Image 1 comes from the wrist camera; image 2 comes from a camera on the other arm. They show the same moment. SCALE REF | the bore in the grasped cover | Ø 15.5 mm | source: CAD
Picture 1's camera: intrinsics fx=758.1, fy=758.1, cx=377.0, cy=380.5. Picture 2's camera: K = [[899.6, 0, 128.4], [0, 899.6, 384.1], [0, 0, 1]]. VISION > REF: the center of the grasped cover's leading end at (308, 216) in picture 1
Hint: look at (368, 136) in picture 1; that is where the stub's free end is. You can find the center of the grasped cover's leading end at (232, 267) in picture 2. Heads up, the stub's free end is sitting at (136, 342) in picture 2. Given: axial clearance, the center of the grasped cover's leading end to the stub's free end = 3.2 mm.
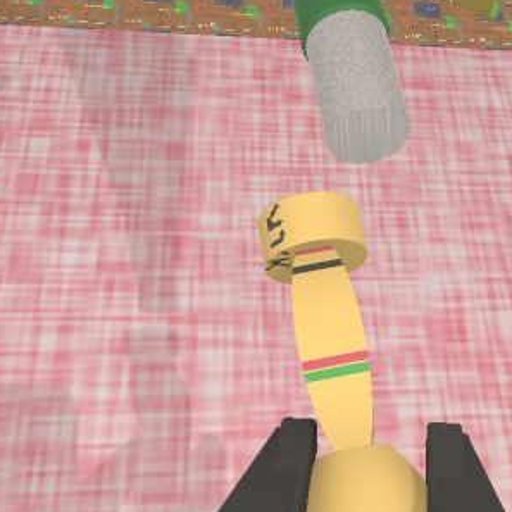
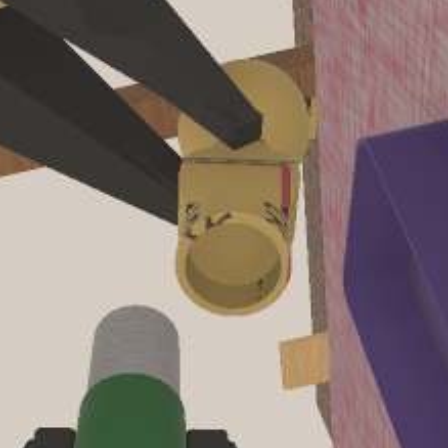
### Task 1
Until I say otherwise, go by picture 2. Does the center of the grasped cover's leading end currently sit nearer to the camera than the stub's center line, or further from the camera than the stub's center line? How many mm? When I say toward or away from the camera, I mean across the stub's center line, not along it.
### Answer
12 mm nearer
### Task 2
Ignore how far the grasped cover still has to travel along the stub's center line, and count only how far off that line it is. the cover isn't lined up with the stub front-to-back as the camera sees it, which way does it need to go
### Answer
back, away from the camera
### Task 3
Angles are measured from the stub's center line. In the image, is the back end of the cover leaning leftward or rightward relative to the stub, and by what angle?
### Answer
Rightward, 5°
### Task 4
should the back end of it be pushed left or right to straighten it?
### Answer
left
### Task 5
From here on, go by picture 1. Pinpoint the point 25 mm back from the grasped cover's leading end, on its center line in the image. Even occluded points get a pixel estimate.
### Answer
(332, 344)
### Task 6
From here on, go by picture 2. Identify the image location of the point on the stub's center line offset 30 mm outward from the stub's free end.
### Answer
(140, 260)
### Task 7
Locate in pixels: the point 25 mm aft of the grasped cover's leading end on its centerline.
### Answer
(237, 203)
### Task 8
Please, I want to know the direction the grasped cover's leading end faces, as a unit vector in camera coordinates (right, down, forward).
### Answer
[-0.13, 0.57, -0.81]
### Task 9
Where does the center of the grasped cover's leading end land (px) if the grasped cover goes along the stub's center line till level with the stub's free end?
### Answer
(233, 276)
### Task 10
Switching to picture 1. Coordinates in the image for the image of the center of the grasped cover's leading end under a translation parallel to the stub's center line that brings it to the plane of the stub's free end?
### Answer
(305, 202)
